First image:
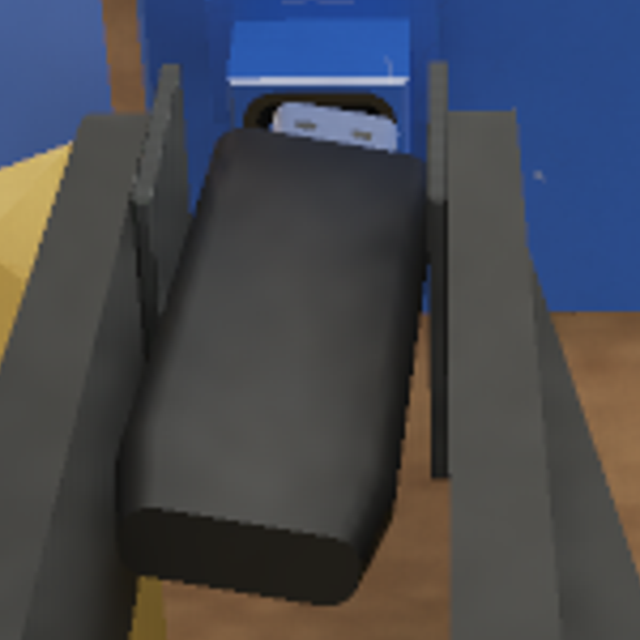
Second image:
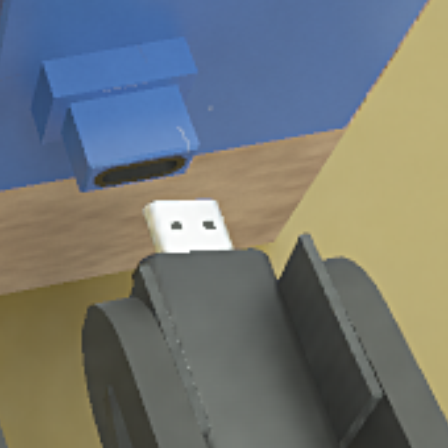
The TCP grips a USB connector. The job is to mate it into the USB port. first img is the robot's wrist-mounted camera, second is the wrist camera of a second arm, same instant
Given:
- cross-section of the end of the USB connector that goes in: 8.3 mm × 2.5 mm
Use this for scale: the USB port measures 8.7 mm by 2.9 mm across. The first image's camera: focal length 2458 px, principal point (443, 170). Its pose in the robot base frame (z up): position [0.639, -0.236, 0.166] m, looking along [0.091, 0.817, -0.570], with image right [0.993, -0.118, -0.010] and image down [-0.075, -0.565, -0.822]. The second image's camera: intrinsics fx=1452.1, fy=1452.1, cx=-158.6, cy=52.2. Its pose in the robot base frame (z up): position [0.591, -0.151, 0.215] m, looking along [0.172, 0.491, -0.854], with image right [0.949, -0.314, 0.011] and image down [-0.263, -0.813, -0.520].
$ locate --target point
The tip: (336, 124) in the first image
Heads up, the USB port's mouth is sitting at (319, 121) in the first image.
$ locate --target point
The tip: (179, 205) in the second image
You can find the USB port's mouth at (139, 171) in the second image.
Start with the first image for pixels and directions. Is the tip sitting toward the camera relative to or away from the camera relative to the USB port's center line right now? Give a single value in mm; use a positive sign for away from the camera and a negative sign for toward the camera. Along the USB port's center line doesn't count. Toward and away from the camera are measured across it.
-4
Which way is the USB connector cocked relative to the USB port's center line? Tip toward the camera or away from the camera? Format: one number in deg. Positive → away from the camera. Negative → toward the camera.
+7.0
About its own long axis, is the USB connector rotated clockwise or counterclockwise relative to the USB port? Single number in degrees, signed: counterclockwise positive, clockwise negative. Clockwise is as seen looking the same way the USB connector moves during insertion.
-9.4
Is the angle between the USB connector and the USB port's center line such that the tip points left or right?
right
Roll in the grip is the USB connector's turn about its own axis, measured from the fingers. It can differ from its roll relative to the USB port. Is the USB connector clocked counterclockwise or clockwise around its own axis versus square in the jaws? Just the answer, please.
clockwise
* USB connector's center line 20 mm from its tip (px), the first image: (302, 274)
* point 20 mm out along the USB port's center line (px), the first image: (306, 297)
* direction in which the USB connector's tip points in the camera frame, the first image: [0.06, -0.46, 0.89]
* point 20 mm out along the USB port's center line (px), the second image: (199, 341)
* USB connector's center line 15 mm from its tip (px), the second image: (222, 332)
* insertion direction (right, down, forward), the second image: [-0.20, -0.84, 0.51]
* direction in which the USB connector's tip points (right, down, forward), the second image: [-0.14, -0.77, 0.62]
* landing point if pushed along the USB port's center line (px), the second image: (160, 152)
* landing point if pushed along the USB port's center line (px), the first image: (339, 72)
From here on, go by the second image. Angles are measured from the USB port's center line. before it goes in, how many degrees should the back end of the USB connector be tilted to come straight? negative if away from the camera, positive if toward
-8.1°
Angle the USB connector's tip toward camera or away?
toward
